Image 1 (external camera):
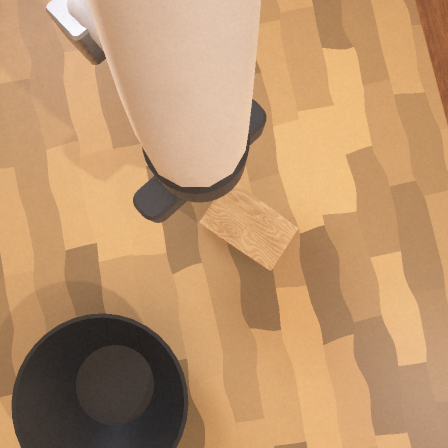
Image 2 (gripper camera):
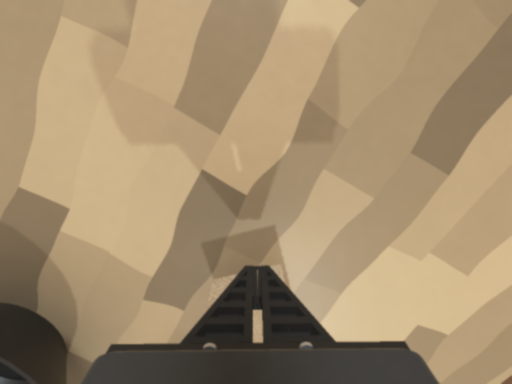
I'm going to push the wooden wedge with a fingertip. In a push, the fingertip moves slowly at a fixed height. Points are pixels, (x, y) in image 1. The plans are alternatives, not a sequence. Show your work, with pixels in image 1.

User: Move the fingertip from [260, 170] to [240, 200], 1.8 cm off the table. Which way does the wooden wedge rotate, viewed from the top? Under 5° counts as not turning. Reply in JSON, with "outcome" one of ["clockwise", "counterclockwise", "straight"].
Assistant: Center of mass: [240, 219]
Looking along the push, its line passes 0.9 cm right of the center of mass.
Pushing on the right turns it counterclockwise.
Answer: {"outcome": "counterclockwise"}

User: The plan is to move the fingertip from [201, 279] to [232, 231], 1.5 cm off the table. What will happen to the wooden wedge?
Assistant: Center of mass: [240, 219]
The line of the push goes through the center of mass.
That leaves almost no lever to turn it.
Answer: It slides along with almost no turn.
